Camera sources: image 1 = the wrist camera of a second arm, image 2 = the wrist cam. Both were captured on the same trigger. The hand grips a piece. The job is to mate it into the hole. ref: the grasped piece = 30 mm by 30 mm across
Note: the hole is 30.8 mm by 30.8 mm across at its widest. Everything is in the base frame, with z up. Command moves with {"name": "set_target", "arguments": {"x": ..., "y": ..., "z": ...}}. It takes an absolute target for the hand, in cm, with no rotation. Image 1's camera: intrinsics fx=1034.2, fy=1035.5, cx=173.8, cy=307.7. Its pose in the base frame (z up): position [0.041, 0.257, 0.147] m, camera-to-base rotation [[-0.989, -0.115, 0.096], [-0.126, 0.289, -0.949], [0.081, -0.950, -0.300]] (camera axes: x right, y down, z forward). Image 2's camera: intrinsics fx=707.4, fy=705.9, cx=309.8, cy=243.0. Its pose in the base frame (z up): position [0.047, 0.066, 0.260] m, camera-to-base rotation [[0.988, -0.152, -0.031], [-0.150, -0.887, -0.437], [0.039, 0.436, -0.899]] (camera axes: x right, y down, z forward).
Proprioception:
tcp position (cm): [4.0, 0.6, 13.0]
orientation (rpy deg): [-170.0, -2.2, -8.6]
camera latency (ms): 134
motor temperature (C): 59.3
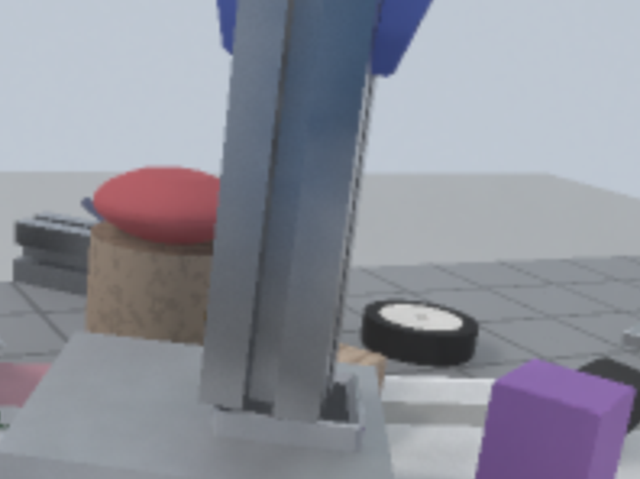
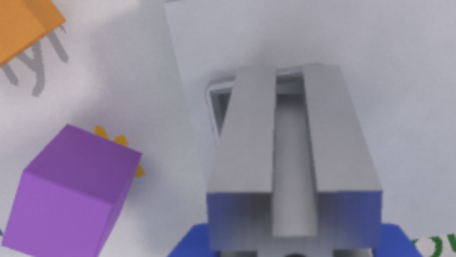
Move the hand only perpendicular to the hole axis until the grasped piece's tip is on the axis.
{"name": "set_target", "arguments": {"x": 3.4, "y": 0.0, "z": 13.0}}
